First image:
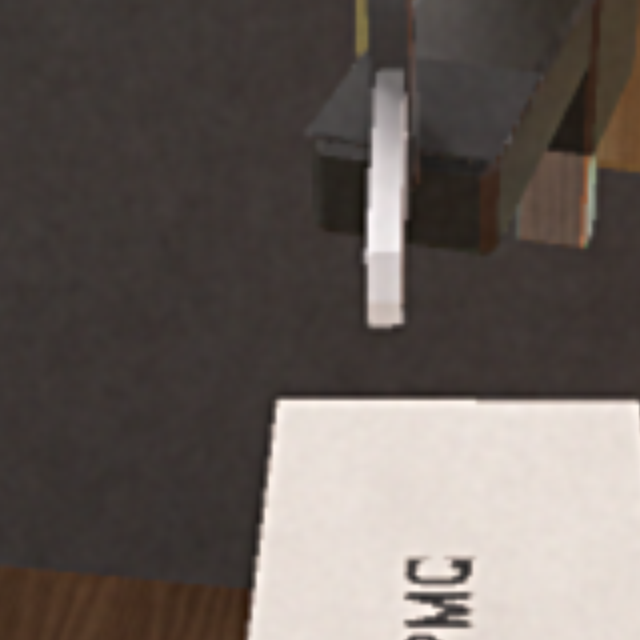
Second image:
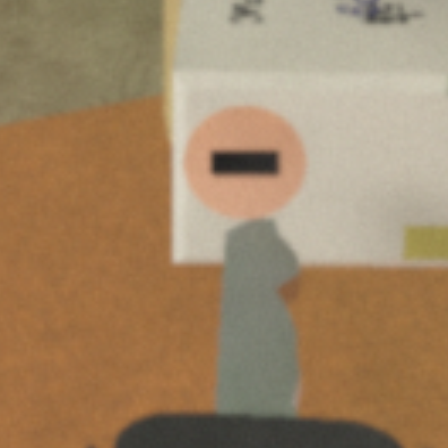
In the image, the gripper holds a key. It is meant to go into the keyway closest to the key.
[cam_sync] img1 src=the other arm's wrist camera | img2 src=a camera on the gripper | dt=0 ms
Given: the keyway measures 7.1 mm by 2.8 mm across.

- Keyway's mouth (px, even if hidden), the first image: (436, 487)
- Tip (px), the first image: (384, 313)
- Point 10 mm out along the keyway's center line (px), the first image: (437, 397)
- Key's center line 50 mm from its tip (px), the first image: (394, 23)
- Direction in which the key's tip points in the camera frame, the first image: [0.05, 0.56, -0.83]
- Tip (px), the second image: (262, 231)
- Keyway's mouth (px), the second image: (245, 162)
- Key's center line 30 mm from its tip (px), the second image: (260, 412)
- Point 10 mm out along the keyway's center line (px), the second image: (243, 205)
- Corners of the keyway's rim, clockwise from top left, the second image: (210, 149), (279, 150), (279, 176), (210, 175)
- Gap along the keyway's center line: 23.3 mm
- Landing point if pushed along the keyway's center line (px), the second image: (263, 128)
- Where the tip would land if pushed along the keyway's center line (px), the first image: (375, 510)

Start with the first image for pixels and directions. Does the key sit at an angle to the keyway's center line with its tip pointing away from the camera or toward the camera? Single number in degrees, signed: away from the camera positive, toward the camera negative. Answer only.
0

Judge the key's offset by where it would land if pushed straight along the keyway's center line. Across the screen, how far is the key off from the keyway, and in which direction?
3.8 mm to the left

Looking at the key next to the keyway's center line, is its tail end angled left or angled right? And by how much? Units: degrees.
0 deg

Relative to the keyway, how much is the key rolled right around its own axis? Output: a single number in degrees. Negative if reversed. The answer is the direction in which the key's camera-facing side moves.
-2

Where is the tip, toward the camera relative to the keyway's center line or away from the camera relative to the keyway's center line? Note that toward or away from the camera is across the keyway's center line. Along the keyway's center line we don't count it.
Away

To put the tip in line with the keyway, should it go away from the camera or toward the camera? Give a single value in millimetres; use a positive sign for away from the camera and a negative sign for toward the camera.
-1.9

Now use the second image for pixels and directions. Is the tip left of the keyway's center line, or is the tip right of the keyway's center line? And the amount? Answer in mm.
Right, 1.8 mm

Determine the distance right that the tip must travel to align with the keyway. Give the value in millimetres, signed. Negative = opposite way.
-1.8
